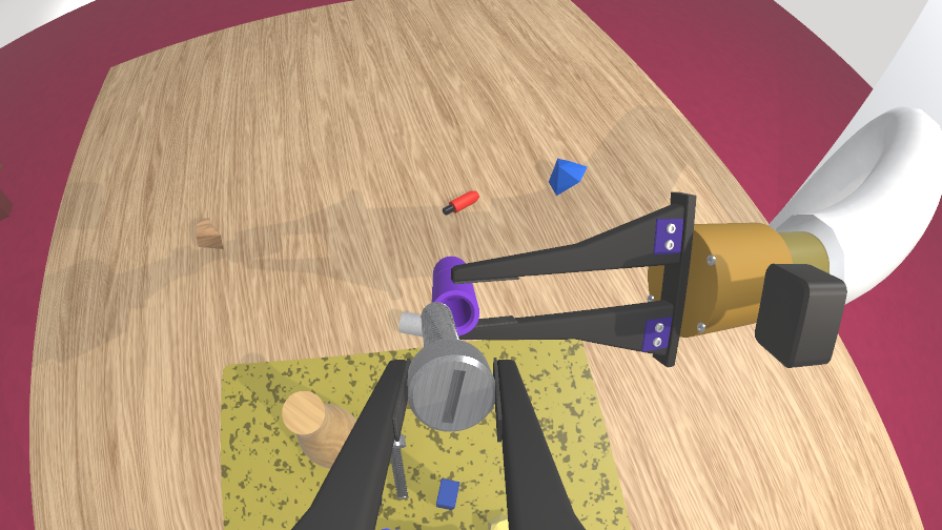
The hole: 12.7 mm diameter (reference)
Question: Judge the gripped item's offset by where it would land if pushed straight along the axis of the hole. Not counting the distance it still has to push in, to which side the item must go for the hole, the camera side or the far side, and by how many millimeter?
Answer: To the far side, 1.5 mm.
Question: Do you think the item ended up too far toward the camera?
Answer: Yes
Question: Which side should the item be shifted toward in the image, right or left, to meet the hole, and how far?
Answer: Right, 7.4 mm
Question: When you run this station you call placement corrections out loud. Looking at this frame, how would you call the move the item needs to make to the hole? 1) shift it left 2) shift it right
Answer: 2
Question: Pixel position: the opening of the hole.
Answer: (455, 313)
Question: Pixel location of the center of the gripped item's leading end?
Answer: (436, 316)
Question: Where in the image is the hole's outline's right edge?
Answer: (471, 312)
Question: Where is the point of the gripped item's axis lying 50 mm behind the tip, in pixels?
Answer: (448, 376)
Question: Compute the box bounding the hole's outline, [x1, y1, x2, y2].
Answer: [439, 298, 471, 328]
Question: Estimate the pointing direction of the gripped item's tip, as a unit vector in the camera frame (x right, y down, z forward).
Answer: [-0.16, -0.21, 0.96]
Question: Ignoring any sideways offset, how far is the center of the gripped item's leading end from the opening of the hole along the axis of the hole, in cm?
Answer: 0.63 cm
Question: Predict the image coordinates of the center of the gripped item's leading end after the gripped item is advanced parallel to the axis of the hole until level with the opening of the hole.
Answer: (436, 310)
